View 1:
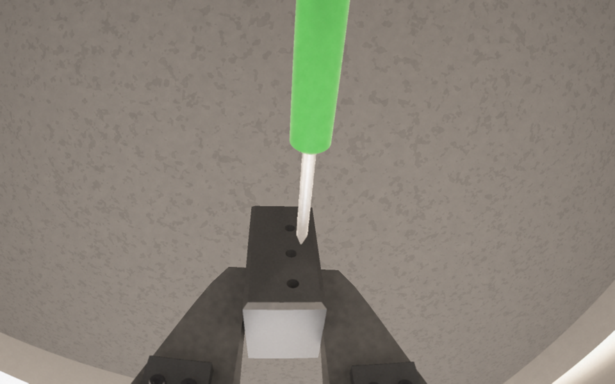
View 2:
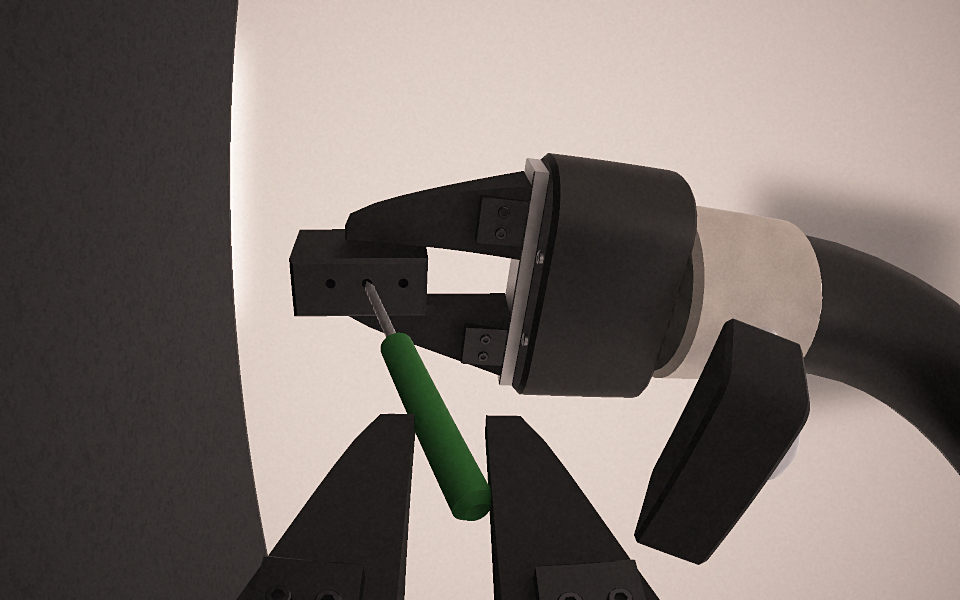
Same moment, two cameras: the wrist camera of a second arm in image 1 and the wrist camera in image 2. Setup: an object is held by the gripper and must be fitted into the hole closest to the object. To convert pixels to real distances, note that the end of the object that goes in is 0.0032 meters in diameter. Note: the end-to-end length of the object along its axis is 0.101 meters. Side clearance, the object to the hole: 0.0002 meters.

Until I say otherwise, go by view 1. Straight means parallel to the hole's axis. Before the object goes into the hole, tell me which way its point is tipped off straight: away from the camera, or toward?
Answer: Away
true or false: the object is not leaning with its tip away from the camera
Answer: false
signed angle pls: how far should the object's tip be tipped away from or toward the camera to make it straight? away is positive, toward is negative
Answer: -13°
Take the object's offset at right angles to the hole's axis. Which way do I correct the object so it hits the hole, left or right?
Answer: left
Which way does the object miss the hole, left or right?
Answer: right
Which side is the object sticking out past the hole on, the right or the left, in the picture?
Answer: right
